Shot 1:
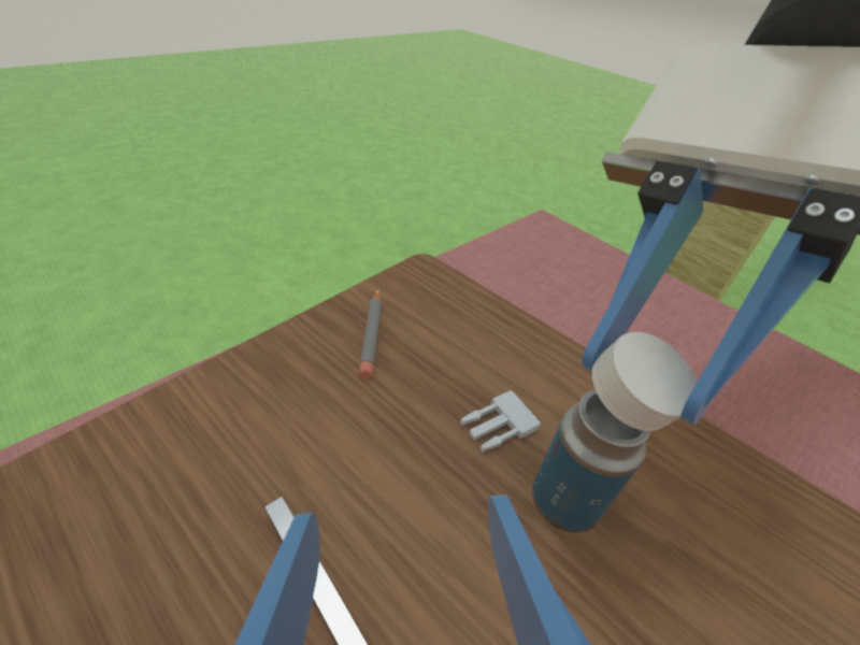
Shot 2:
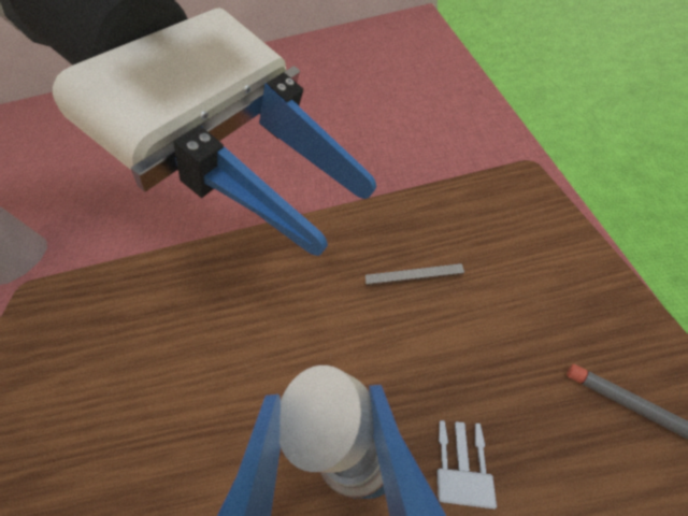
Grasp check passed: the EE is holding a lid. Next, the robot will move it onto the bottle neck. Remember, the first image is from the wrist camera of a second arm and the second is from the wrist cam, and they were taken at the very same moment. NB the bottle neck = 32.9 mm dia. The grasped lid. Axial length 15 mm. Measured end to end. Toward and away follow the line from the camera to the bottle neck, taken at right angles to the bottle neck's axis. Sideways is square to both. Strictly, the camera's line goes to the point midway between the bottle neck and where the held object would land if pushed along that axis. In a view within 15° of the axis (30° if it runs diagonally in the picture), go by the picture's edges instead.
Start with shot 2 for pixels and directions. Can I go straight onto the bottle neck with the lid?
No. Tilt the lid's back end 16° right and 3° up in the image, pivoting on its leading end. Shift the lid 2 mm right and 6 mm down in the image. Then guide it straight on.
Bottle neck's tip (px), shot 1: [614, 414]
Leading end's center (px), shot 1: [631, 388]
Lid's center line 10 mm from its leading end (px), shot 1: [647, 377]
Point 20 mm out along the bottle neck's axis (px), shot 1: [631, 387]
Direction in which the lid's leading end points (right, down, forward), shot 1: [-0.27, 0.57, 0.78]
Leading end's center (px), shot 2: [334, 419]
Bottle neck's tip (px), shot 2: [349, 443]
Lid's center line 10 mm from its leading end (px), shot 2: [323, 416]
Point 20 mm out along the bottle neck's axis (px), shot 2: [341, 437]
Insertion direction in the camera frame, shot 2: [0.17, 0.59, 0.79]
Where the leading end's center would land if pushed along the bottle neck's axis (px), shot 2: [344, 429]
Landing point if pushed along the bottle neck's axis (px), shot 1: [611, 424]
